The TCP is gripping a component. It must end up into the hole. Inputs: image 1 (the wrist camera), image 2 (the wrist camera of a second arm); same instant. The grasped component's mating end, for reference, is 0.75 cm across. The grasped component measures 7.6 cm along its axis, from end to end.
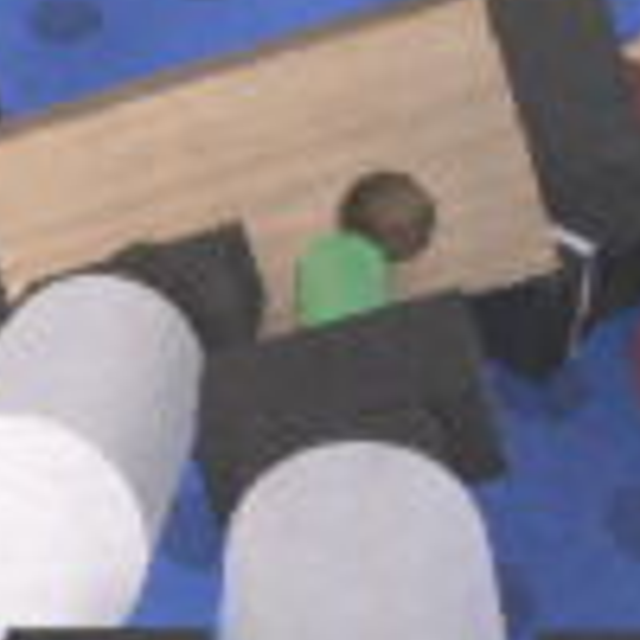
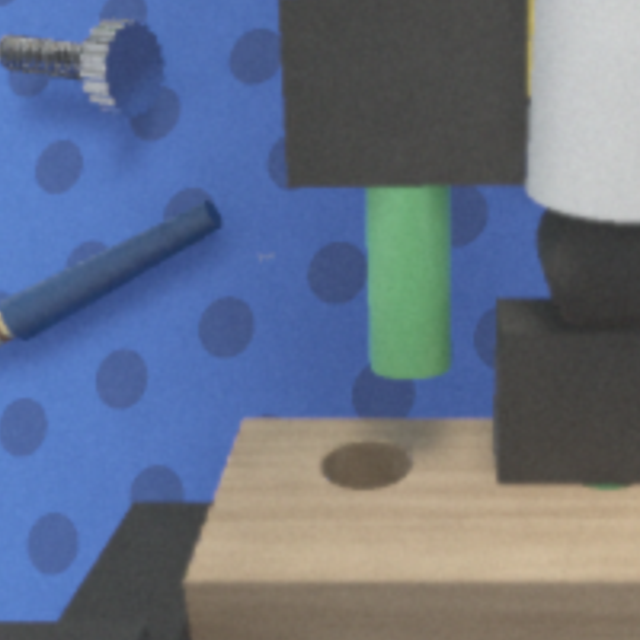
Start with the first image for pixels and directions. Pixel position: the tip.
(339, 272)

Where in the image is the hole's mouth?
(386, 219)

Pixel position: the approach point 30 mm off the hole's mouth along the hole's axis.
(381, 309)

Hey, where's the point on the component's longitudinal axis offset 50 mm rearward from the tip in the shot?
(360, 614)

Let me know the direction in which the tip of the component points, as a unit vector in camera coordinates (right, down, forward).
[0.02, -0.39, 0.92]

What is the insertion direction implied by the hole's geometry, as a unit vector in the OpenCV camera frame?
[0.08, -0.24, 0.97]

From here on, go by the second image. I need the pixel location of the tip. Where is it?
(411, 367)

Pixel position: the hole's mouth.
(366, 462)

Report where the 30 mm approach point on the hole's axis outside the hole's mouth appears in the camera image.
(356, 154)

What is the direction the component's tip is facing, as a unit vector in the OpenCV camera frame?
[0.01, 0.97, 0.24]

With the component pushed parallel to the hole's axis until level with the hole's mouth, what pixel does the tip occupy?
(412, 456)

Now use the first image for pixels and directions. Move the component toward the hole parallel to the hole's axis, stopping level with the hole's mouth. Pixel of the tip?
(343, 245)

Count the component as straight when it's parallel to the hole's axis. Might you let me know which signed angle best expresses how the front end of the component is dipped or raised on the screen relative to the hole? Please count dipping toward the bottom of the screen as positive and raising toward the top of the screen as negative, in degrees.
-9°

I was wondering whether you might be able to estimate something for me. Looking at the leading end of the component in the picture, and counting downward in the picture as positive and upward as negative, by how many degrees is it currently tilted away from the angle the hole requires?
-9°

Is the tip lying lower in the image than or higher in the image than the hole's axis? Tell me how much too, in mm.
lower, 2 mm

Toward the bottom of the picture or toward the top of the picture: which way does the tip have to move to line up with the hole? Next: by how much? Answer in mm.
up, 2 mm

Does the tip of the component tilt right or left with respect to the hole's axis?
left

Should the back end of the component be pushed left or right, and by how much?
Left, 4°
